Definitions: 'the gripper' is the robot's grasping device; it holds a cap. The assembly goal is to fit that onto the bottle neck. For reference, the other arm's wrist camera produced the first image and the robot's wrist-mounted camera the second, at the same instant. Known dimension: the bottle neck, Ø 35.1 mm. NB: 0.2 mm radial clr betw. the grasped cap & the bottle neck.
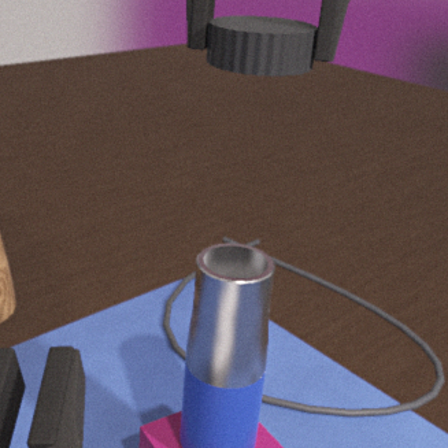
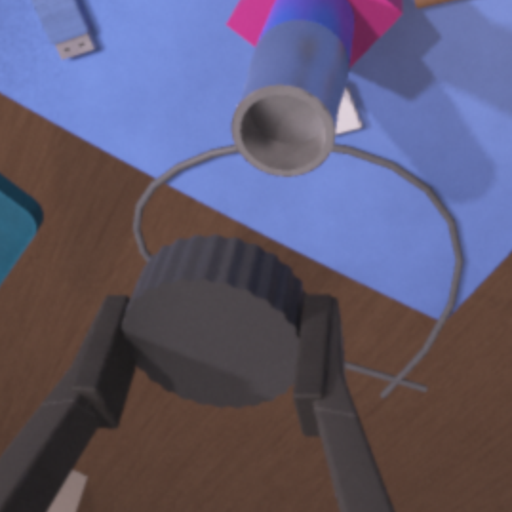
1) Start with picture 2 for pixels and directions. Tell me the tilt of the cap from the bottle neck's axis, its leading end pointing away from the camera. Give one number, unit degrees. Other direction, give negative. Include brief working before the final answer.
If it were straight, the cap would be seen about 45° from end-on
It's seen about 45° from end-on
Its tail end leans 45 - 45 = 0°
Answer: 0
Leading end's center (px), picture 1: (258, 63)
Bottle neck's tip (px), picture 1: (235, 261)
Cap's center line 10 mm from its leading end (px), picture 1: (261, 36)
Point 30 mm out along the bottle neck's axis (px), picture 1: (241, 200)
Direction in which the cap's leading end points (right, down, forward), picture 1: [-0.04, 0.90, 0.43]
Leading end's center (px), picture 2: (223, 303)
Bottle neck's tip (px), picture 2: (282, 133)
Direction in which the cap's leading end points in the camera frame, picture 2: [0.03, -0.51, 0.86]
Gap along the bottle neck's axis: 89.3 mm
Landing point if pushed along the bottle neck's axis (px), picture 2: (274, 117)
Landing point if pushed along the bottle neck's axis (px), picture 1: (237, 268)
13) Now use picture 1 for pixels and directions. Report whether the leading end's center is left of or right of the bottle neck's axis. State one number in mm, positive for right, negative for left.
1.2
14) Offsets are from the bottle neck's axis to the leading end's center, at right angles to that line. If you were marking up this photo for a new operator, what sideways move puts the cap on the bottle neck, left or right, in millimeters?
Left, 1.2 mm
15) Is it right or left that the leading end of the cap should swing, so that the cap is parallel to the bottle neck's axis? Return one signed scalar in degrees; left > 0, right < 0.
0
